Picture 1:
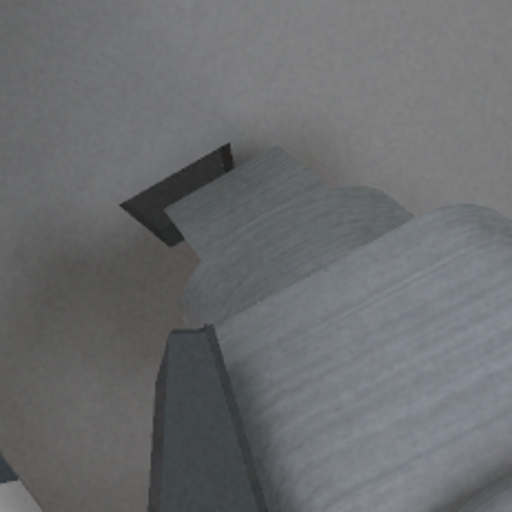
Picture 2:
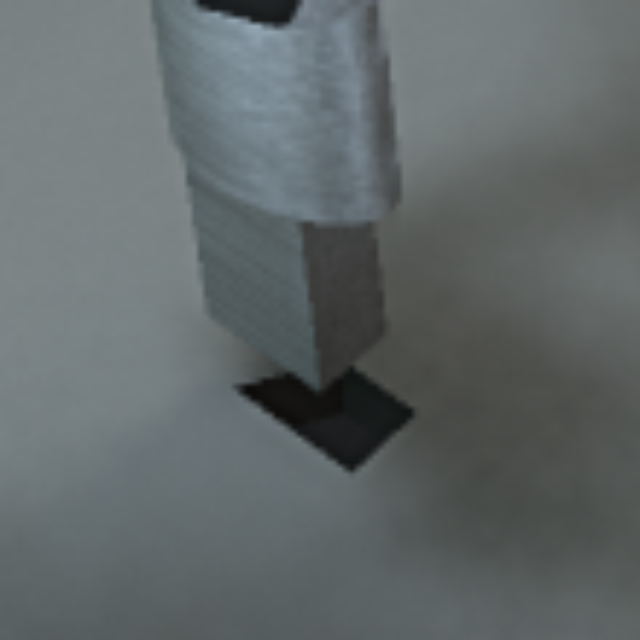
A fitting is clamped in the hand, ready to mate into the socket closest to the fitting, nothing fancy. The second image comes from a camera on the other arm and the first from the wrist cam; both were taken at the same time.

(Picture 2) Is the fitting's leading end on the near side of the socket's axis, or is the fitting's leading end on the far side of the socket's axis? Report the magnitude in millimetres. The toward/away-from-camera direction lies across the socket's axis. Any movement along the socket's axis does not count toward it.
4 mm to the far side
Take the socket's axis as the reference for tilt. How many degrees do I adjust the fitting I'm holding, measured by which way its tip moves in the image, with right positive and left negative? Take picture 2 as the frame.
-3°
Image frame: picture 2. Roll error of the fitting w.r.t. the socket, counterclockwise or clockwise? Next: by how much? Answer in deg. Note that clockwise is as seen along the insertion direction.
1 degree clockwise
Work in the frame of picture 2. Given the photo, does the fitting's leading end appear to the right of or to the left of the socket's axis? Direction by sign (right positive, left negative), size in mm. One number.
-2
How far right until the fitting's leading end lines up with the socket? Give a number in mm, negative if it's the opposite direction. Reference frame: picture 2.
+2
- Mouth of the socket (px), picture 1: (189, 201)
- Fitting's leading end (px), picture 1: (234, 204)
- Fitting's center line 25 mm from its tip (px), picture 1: (324, 302)
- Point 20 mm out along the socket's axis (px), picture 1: (244, 281)
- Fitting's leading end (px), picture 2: (307, 334)
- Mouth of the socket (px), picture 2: (335, 407)
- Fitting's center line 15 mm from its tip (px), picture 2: (284, 162)
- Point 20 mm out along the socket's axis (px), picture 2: (319, 179)
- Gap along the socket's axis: 4 mm
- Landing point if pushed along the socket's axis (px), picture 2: (310, 380)
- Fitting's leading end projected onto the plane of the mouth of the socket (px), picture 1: (223, 189)
